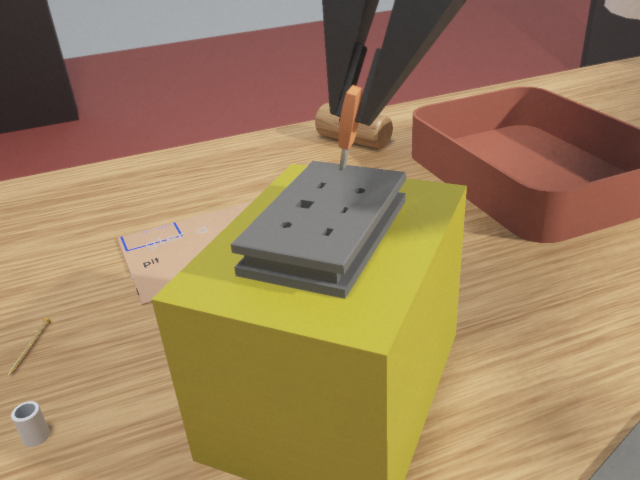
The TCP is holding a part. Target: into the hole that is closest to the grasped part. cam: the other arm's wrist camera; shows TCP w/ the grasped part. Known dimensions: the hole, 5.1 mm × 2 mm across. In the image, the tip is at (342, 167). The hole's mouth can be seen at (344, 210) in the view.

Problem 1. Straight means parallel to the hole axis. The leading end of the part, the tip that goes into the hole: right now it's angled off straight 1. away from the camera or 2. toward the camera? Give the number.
1

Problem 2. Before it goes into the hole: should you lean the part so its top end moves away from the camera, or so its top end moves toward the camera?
away

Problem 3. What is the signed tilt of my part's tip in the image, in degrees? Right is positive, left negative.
-9°

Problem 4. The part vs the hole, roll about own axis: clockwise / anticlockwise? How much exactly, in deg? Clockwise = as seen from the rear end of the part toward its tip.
Can't tell exactly from this view: somewhere between 6° clockwise and 31° anticlockwise. I'd look again from closer, or from another side.
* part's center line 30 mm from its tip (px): (353, 94)
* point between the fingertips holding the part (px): (350, 120)
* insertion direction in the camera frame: [0.06, 0.85, 0.53]
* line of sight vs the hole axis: 61°
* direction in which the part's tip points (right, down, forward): [-0.09, 0.72, 0.69]

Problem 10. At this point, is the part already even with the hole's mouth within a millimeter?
no
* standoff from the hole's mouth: 17.0 mm
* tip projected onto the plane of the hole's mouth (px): (344, 208)
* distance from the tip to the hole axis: 1.1 mm
